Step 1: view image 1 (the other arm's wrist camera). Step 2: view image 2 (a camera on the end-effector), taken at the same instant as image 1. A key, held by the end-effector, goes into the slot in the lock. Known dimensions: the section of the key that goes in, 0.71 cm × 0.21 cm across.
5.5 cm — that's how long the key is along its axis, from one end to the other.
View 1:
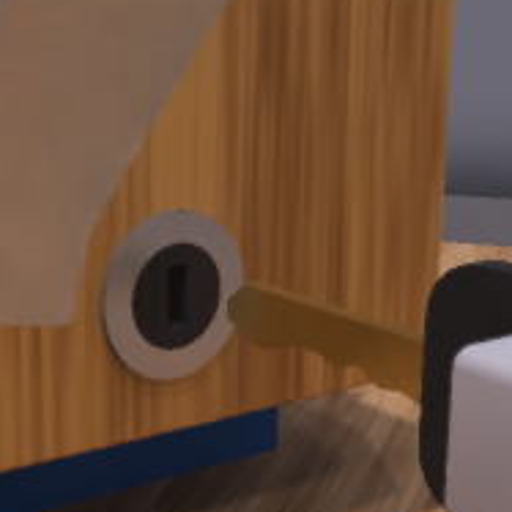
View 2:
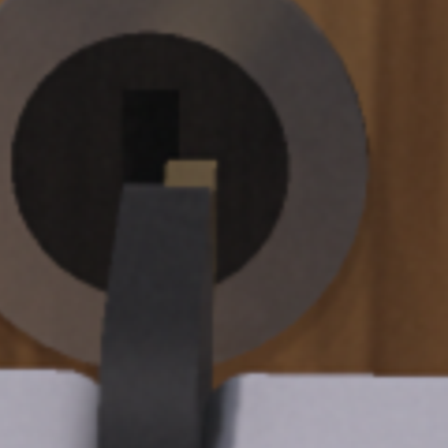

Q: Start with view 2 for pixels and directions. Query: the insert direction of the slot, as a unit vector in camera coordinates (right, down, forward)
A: [-0.01, -0.38, 0.93]
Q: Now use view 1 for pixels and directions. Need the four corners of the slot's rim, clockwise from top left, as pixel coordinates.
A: [168, 266], [186, 263], [185, 325], [167, 329]
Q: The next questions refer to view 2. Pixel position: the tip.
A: [193, 217]
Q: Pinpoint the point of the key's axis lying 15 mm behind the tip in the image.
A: [182, 326]
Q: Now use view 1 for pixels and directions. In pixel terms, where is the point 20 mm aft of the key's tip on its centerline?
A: [356, 350]
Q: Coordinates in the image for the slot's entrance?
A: [177, 296]
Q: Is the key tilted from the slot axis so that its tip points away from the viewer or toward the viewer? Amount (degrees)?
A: 0°
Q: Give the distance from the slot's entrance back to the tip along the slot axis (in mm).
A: 8.0
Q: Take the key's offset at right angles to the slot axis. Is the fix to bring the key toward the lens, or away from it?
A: Toward the lens, 2.0 mm.
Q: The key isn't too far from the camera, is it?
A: Yes, it is.
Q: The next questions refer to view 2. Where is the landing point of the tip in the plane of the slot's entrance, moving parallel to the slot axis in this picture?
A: [198, 164]
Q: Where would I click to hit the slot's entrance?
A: [150, 167]
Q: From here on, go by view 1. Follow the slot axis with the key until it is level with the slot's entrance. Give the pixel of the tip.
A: [192, 292]
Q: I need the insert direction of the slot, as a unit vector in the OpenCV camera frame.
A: [-0.54, -0.20, 0.82]
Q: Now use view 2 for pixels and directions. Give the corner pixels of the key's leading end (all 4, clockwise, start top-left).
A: [169, 194], [217, 194], [216, 239], [169, 239]
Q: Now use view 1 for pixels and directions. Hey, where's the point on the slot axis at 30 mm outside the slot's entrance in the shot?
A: [353, 360]
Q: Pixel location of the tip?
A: [234, 307]
